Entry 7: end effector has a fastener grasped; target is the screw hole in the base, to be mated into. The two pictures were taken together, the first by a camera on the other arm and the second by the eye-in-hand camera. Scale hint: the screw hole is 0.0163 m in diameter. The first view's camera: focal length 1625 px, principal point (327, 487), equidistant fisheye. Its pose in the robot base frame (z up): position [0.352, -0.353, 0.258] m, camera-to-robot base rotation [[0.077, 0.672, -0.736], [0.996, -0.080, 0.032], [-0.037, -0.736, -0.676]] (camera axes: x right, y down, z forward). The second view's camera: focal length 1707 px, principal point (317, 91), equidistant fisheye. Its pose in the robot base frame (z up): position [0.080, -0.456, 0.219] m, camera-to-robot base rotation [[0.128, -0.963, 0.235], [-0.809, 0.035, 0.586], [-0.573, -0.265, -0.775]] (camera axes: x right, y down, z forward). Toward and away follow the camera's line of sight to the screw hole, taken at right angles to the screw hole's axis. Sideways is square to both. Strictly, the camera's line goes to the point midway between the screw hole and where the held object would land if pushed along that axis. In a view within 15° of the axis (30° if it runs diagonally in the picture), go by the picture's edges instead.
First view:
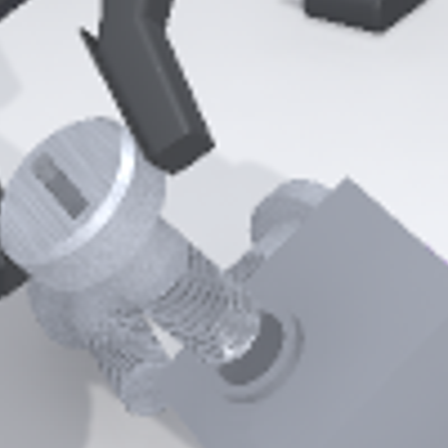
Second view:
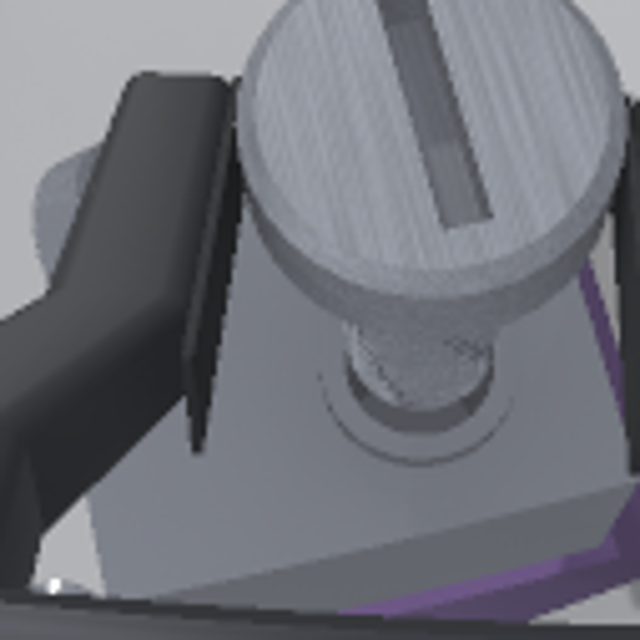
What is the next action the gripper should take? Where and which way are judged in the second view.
It's lined up and straight, so slide it straight in.
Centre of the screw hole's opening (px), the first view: (249, 348)
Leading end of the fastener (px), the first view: (229, 331)
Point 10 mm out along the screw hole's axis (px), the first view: (220, 324)
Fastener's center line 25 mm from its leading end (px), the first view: (154, 266)
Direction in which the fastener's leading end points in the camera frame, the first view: [0.51, 0.41, 0.75]
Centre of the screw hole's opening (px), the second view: (420, 363)
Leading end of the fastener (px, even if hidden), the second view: (421, 341)
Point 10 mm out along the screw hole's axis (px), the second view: (423, 331)
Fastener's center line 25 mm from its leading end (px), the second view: (425, 248)
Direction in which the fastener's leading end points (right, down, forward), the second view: [0.04, 0.47, 0.88]
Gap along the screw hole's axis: 7 mm
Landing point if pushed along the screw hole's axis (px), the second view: (419, 363)
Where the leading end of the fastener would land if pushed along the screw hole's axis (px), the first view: (249, 348)
